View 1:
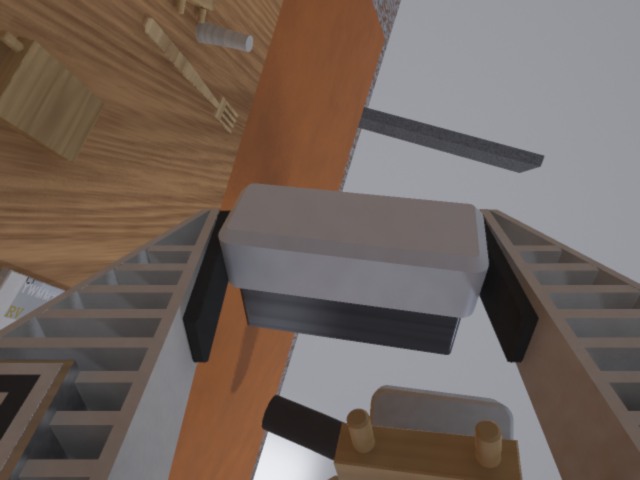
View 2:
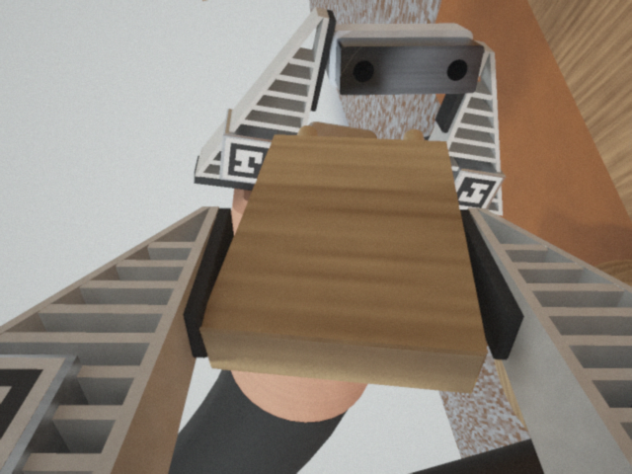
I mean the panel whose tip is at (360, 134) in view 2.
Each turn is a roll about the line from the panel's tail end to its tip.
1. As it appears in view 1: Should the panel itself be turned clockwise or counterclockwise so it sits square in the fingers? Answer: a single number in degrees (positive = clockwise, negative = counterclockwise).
-2
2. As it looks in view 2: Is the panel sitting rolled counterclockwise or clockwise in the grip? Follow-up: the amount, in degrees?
counterclockwise, 2°
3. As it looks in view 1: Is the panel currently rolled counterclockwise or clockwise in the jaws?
clockwise
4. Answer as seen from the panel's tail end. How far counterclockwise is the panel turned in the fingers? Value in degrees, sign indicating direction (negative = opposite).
2
